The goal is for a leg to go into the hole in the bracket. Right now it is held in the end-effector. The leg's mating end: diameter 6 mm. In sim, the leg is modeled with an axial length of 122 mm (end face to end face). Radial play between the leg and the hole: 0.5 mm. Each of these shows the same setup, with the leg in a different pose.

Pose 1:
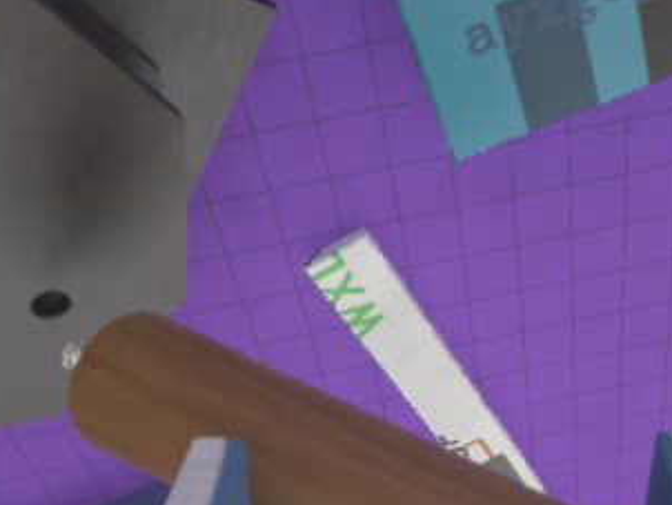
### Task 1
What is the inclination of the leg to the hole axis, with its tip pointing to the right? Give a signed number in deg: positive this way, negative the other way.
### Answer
-29
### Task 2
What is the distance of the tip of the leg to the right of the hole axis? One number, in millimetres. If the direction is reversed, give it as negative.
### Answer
2
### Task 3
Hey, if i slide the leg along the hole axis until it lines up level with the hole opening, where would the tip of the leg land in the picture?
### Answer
[59, 303]
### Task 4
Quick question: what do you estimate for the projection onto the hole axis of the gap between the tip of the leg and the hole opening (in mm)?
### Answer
15 mm

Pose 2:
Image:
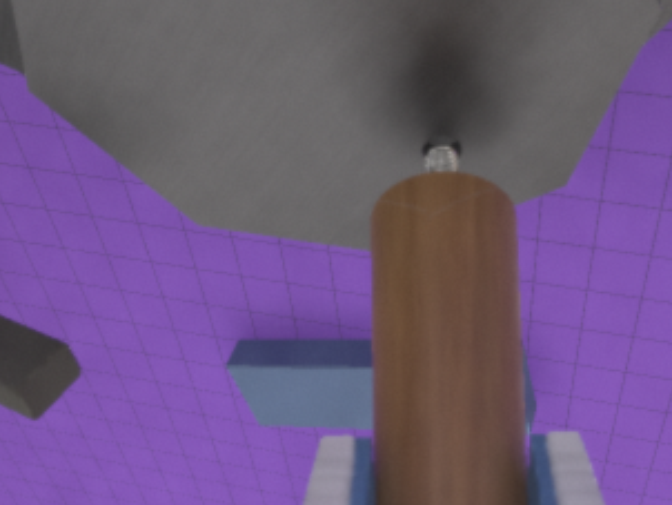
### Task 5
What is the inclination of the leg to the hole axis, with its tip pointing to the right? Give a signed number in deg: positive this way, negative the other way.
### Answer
0
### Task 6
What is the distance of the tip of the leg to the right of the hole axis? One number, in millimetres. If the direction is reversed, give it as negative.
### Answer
0
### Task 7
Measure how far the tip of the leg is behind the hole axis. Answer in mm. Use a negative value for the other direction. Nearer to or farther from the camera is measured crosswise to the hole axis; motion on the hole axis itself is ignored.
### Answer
0
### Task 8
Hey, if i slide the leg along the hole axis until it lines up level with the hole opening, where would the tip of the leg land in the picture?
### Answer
[441, 150]
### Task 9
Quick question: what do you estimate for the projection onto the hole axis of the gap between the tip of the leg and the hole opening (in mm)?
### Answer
2 mm

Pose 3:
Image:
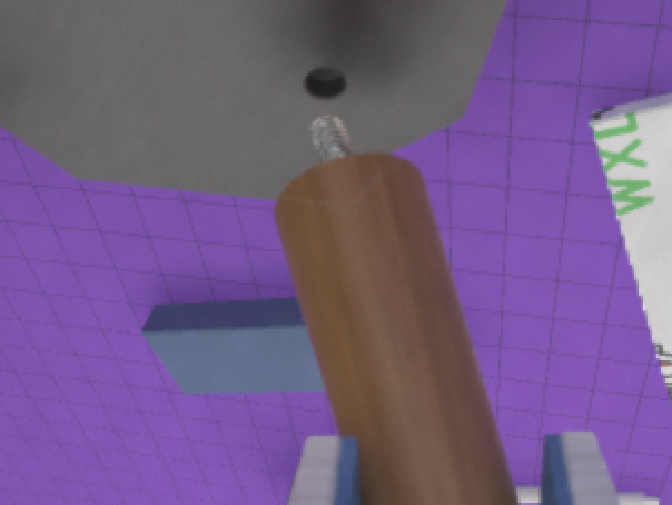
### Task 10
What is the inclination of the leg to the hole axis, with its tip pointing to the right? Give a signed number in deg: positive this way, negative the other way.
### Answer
-13
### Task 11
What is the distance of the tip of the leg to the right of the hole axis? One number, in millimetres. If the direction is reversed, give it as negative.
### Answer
0
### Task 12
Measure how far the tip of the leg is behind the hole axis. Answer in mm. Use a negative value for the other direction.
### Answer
2
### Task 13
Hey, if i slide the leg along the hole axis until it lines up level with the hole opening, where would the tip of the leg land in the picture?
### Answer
[326, 91]
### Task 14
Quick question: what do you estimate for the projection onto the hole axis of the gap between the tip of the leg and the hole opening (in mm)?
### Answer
8 mm

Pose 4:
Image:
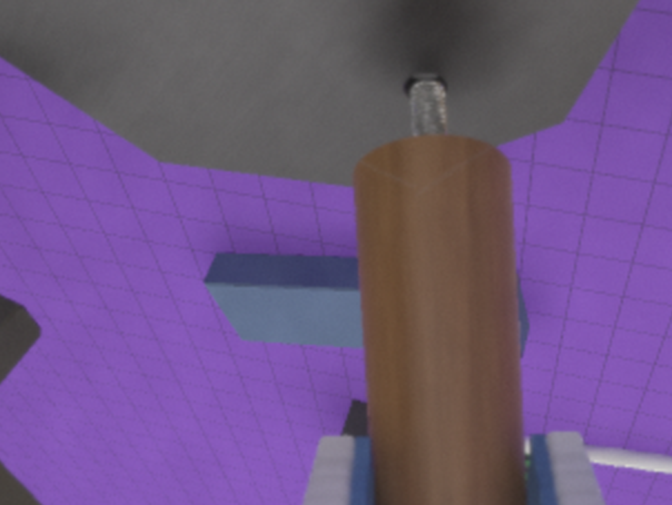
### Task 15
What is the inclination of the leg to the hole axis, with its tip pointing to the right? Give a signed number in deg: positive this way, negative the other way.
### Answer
-2
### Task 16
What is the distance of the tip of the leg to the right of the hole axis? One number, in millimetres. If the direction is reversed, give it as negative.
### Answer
0
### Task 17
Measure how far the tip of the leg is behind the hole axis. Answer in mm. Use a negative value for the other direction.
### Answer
0
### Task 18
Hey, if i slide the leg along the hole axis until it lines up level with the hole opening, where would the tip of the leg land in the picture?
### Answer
[427, 88]
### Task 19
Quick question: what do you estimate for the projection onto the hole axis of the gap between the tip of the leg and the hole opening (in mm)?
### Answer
0 mm

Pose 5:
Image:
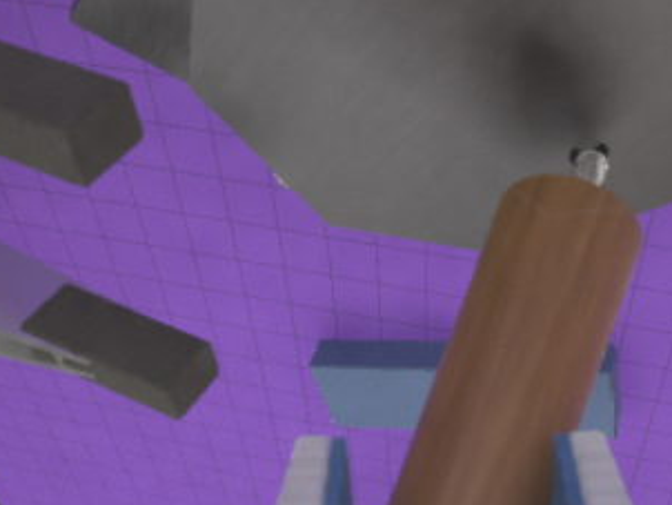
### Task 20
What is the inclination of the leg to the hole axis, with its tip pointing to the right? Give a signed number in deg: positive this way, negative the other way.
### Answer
20
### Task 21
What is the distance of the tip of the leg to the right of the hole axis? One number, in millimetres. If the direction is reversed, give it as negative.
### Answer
1
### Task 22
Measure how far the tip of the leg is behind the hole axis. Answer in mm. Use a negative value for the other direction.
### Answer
-3
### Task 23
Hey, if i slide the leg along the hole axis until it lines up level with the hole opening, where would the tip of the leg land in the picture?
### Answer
[590, 143]
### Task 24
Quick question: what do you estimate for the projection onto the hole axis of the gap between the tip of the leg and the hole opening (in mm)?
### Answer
4 mm

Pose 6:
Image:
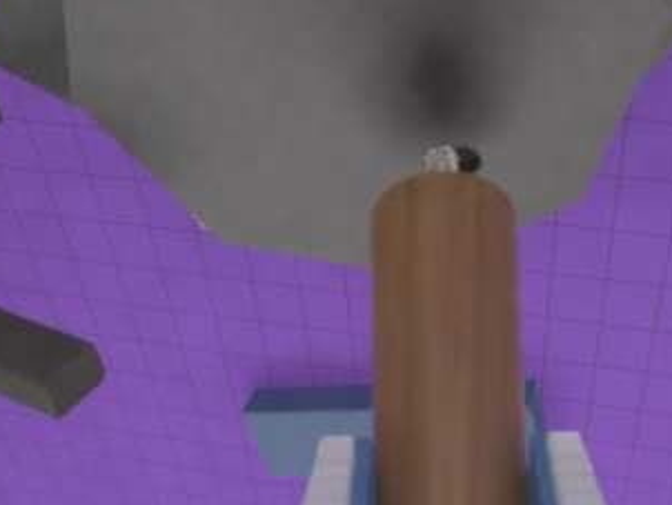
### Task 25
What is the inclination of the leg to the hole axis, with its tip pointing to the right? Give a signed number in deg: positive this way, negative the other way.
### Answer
1
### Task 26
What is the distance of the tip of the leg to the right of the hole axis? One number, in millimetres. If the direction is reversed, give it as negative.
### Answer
-4
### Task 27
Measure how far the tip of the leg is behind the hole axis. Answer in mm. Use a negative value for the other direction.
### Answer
-6
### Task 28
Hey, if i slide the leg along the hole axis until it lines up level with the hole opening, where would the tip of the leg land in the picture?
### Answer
[441, 138]
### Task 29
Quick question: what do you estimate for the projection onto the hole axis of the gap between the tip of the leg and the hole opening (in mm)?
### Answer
6 mm
